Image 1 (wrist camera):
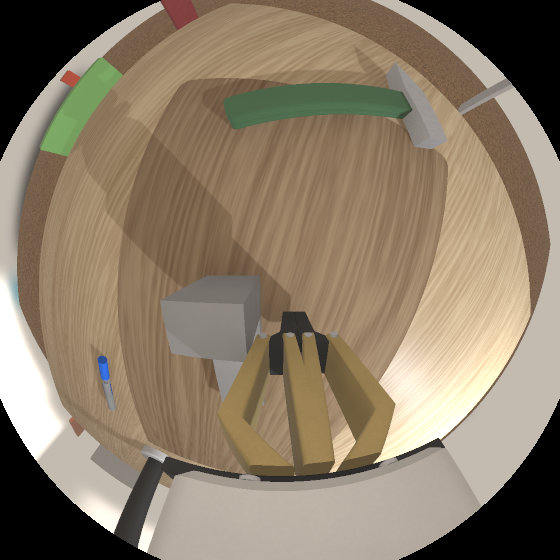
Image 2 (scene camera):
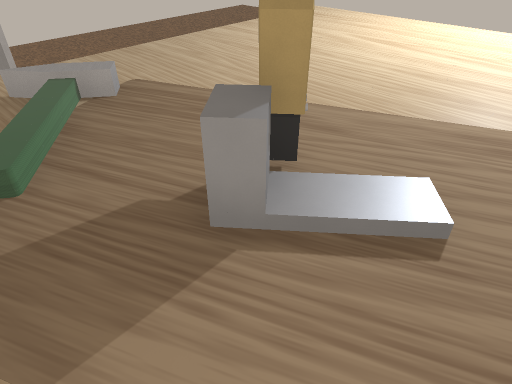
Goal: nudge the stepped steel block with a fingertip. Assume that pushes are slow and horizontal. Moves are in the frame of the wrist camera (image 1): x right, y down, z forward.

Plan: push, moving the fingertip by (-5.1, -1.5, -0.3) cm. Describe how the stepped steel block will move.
It slides, and turns counterclockwise by about 35° (seen from above).

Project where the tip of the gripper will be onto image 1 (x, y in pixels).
(229, 305)

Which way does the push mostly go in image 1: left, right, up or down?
left

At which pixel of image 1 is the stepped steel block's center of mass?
(228, 333)
